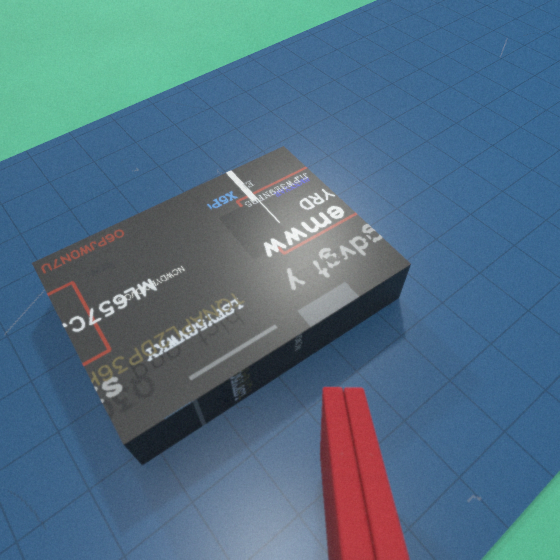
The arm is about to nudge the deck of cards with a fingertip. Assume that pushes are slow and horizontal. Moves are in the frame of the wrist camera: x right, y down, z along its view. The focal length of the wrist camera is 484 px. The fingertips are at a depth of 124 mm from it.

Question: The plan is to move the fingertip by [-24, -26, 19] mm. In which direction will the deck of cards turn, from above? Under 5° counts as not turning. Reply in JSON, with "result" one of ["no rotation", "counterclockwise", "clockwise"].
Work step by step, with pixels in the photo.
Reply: The push goes from [340, 420] to [252, 313].
In the photo, it goes mostly up.
The center of mass is at [223, 281]. Projected to the push's height, it's at [222, 273].
The push's line passes through the center of mass.
Pushing up, through the center of mass, slides it with almost no turn.
Answer: {"result": "no rotation"}

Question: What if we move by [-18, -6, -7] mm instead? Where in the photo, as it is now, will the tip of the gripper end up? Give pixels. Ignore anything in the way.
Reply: [272, 406]

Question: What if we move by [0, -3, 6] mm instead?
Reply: [338, 402]
